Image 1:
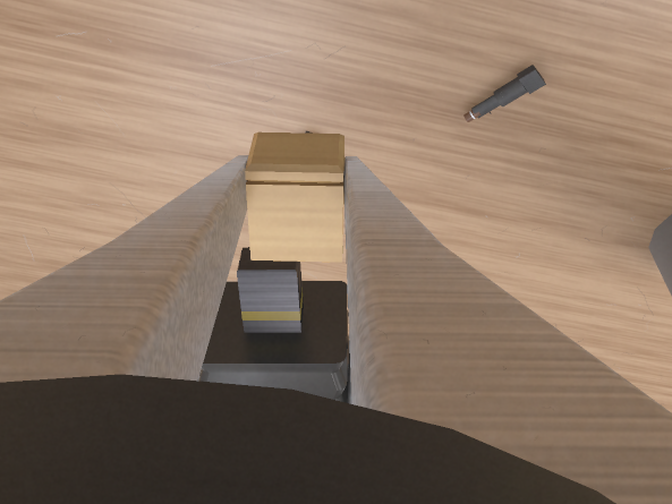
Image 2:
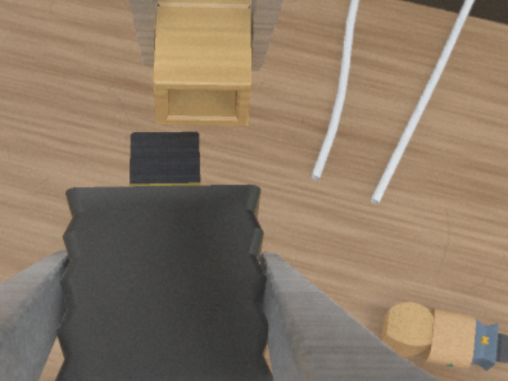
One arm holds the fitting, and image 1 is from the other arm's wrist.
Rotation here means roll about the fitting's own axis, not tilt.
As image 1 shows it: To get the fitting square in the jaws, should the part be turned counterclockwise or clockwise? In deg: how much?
0 degrees

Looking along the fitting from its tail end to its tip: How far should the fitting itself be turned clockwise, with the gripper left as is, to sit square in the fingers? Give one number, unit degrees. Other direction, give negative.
0
